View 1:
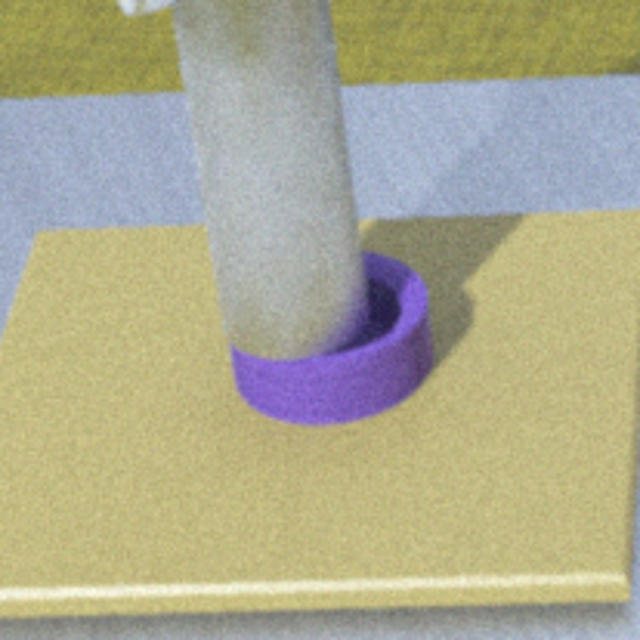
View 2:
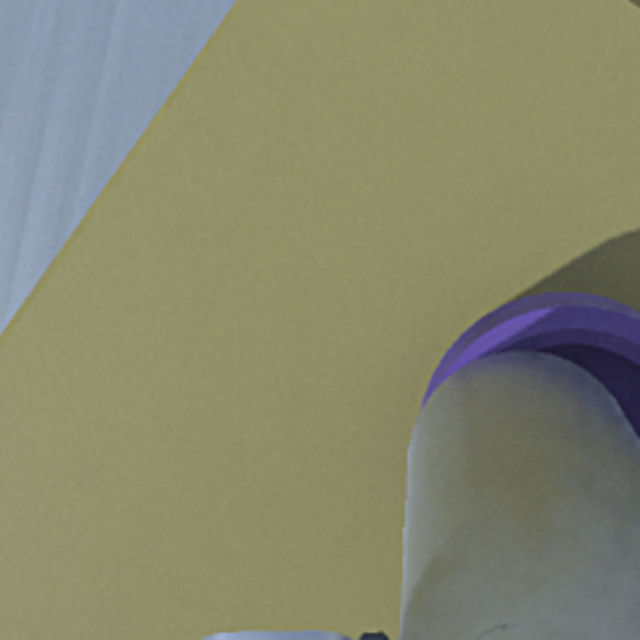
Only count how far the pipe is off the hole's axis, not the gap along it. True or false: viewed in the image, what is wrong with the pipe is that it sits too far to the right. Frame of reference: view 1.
False

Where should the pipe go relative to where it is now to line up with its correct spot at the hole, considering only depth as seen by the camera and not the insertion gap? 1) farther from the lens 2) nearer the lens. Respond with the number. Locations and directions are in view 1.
1
